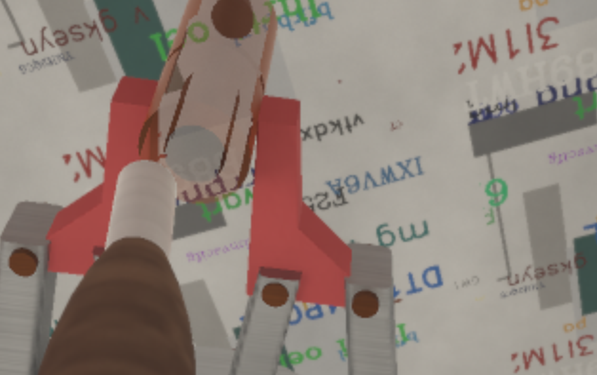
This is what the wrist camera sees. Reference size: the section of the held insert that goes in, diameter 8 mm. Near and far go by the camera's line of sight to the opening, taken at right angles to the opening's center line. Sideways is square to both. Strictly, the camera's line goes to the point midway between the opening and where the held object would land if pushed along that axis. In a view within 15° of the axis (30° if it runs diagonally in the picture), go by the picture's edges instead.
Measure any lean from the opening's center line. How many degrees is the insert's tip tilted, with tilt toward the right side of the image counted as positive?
-5°
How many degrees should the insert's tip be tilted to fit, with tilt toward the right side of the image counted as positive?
5°
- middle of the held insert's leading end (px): (147, 185)
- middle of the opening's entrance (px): (194, 154)
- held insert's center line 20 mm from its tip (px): (135, 270)
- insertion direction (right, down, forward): [0.03, -0.70, 0.71]
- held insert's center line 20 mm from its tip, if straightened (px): (119, 270)
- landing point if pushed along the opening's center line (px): (159, 149)
